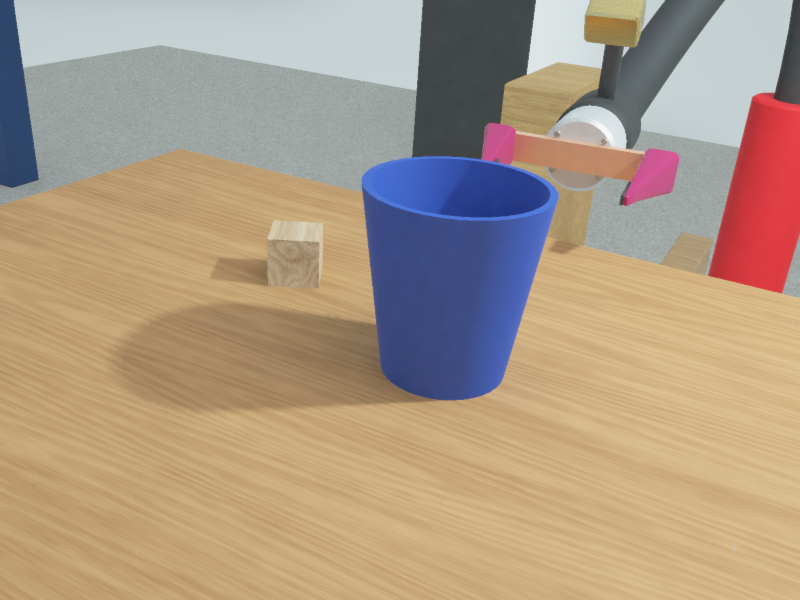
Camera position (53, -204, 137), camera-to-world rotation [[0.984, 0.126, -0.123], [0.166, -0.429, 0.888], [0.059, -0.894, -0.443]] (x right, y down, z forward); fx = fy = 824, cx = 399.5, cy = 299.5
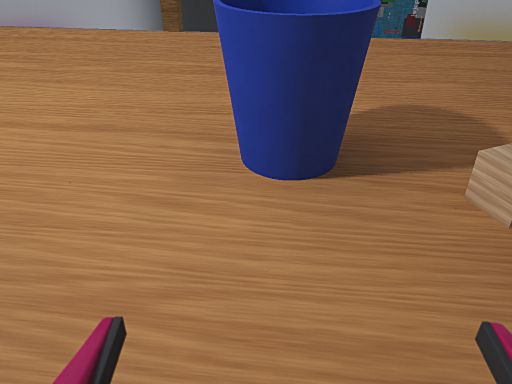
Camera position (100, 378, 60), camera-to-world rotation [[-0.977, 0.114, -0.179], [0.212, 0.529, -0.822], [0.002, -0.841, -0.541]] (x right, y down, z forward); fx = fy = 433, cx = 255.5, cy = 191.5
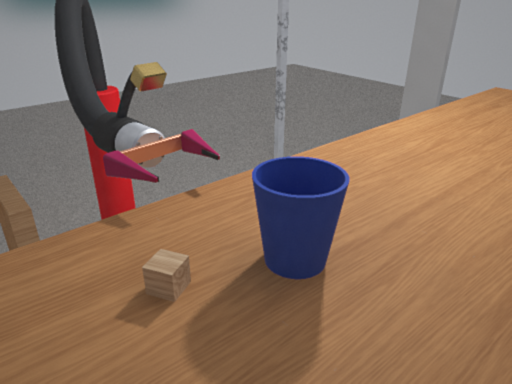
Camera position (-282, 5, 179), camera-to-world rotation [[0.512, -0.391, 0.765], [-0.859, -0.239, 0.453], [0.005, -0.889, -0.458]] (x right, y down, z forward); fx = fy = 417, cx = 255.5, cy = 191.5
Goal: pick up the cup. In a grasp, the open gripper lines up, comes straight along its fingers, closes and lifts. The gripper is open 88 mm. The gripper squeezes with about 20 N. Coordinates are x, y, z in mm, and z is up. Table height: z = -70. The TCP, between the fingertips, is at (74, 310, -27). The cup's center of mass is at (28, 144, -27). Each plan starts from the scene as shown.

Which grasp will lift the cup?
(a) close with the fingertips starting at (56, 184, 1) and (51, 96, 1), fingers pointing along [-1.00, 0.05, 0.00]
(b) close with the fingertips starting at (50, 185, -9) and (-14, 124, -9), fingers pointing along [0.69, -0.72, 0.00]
(b)

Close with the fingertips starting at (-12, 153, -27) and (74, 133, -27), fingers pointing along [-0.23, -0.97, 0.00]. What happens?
It's held firmly, and lifts cleanly.

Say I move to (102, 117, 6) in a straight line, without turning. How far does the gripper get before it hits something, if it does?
About 148 mm

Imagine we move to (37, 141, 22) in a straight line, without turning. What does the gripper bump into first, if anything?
The cup

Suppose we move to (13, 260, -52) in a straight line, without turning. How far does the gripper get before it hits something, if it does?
About 45 mm
